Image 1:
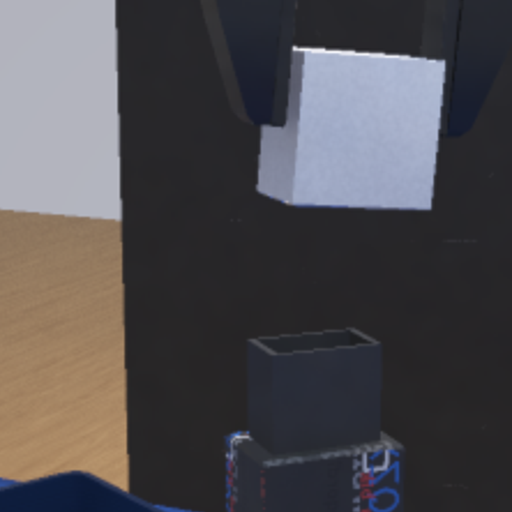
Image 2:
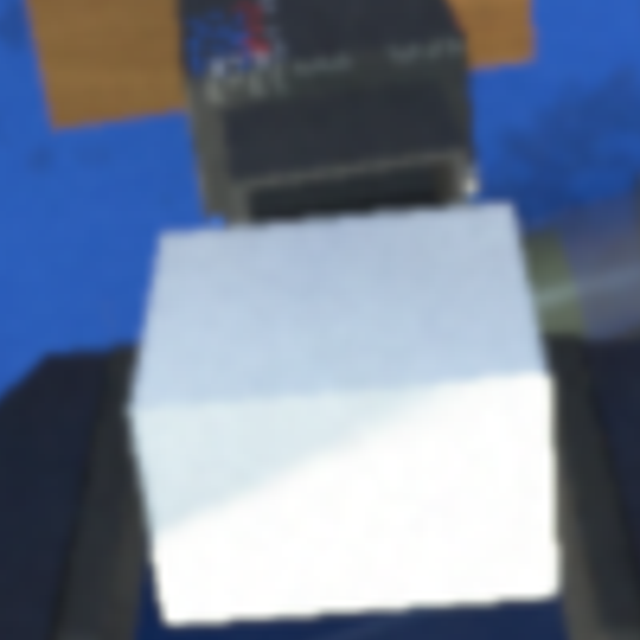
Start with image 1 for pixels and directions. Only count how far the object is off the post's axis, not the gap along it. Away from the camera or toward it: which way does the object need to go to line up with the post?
away

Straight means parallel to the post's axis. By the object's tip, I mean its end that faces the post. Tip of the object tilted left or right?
Left

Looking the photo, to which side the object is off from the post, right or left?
Right

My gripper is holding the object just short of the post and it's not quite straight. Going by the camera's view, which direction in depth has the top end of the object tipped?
Away from the camera

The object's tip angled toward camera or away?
toward

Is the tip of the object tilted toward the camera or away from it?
toward
